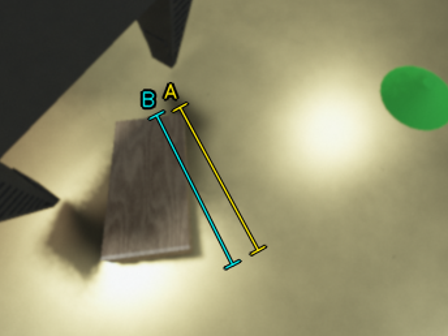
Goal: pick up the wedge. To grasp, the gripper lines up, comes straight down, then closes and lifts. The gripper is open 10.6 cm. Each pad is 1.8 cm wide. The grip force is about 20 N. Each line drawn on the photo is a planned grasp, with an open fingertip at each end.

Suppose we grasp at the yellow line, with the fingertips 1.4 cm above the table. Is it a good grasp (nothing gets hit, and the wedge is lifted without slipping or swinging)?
No.
